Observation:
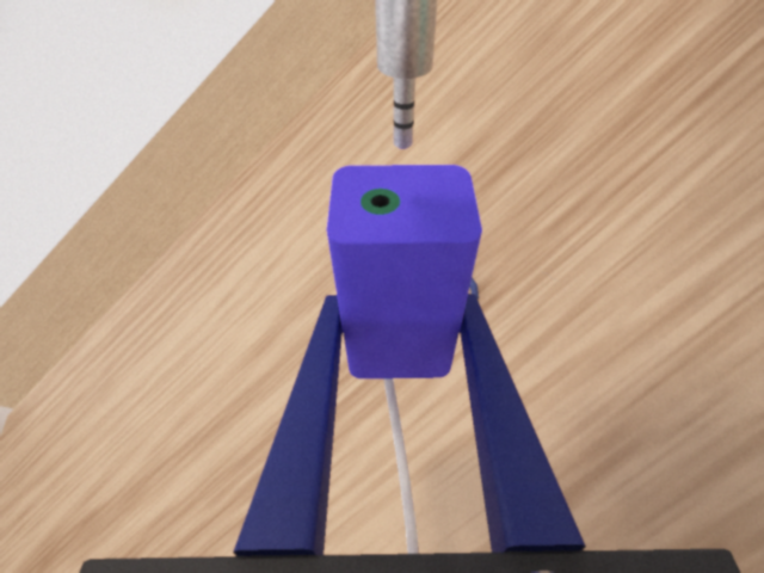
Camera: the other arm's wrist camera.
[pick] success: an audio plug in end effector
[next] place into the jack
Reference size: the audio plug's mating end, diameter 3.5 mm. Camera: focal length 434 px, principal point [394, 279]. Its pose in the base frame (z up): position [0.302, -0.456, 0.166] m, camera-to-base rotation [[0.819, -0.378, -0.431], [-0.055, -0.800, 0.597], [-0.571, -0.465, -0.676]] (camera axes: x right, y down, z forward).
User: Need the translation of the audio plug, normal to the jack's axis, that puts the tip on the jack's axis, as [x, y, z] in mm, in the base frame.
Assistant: [-3.5, -2.1, 2.6]
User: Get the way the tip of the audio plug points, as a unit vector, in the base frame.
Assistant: [-0.58, -0.04, -0.81]
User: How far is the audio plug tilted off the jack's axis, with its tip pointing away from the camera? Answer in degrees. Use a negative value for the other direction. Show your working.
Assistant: If it were straight, the audio plug would be seen about 56° from end-on
It's seen about 56° from end-on
Its back end leans 56 - 56 = 0°
=> 0
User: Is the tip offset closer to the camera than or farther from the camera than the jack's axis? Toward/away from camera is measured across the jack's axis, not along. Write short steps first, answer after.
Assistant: Tip at [403, 145], jack at [380, 201]
Gap along the axis ≈ 10.9 mm
Pushed straight in, it lands at [401, 193]
Its miss has a component of 7.8 px farther from the camera
Scale that way ≈ 3.35 px/mm
Offset = 7.8 / 3.35 = 2.3 mm
=> Farther
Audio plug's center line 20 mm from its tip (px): [406, 22]
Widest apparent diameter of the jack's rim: 19 px
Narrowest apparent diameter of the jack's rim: 13 px
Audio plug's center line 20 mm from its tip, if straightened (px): [406, 22]
